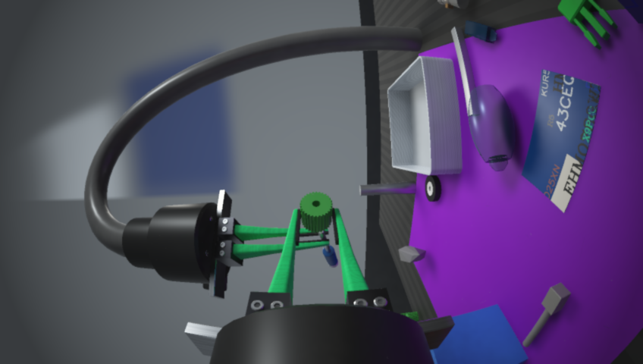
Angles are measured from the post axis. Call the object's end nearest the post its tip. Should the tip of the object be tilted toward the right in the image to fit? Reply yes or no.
yes

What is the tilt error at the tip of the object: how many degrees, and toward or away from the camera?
9° toward the camera
